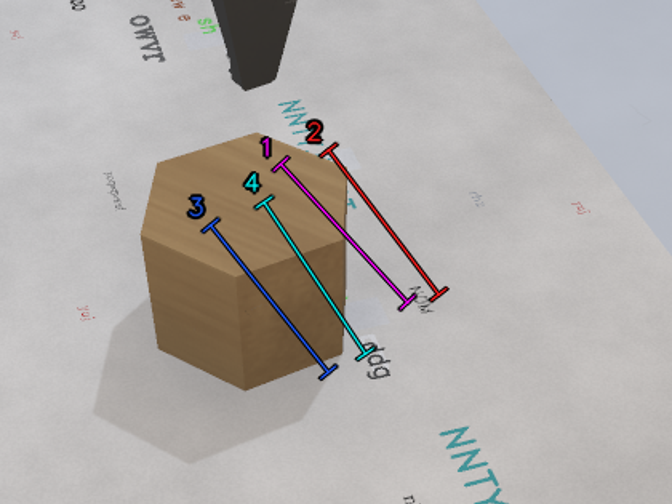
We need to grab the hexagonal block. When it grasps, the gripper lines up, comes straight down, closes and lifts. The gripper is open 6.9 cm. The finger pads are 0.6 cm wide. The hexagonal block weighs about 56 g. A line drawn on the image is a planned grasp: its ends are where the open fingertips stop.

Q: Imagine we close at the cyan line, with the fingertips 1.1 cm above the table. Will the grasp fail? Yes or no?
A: No
